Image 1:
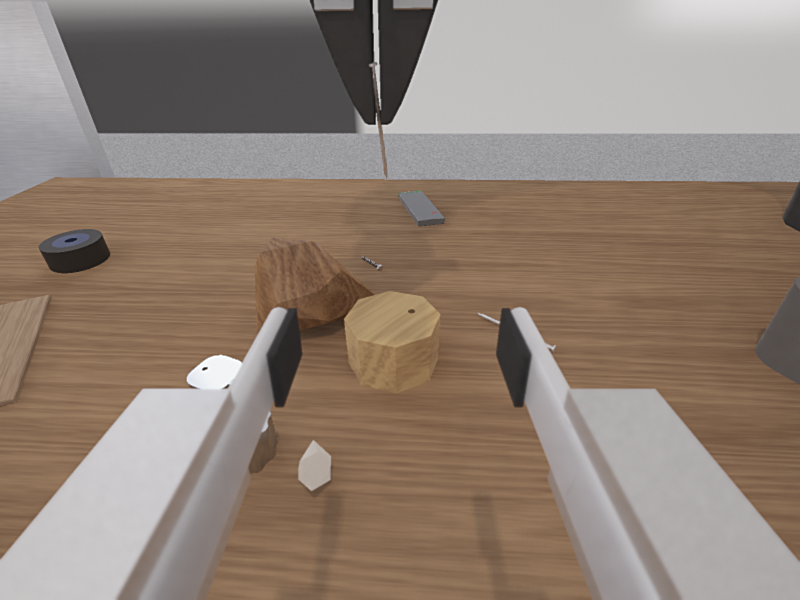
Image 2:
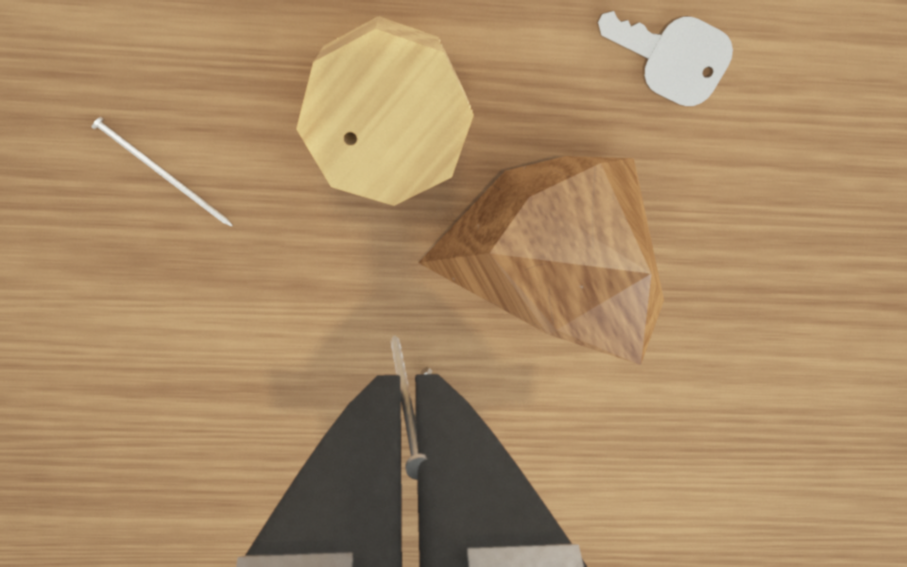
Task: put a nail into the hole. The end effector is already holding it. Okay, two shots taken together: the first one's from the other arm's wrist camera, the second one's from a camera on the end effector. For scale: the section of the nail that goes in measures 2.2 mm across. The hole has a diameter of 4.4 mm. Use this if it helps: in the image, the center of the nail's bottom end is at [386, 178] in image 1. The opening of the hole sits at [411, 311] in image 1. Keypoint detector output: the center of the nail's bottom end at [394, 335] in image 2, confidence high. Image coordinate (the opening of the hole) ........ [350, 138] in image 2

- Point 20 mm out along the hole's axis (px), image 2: [346, 157]
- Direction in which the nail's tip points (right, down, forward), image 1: [0.10, 0.77, 0.63]
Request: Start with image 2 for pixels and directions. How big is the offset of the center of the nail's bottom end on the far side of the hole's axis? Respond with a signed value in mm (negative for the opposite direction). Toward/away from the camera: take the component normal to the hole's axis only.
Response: 30.1
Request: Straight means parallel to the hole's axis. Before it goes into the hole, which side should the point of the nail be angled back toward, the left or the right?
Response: It should be angled back toward the right.
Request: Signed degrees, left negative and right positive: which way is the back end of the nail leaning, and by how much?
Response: +4°
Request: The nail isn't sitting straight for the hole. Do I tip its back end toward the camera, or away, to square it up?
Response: Away
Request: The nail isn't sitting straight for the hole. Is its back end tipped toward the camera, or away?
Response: Toward
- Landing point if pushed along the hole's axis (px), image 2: [395, 234]
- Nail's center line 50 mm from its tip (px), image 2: [415, 448]
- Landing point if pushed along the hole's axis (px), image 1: [389, 282]
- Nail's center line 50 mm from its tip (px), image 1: [374, 78]
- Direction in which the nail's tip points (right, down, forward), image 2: [-0.15, -0.36, 0.92]
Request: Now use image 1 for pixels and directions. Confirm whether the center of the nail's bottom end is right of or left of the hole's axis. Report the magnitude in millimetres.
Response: Left, 12.9 mm
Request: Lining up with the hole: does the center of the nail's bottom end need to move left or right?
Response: Right
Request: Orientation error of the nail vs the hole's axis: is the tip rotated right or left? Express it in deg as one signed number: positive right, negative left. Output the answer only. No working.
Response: 5
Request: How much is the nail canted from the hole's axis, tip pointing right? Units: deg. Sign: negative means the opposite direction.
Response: 5
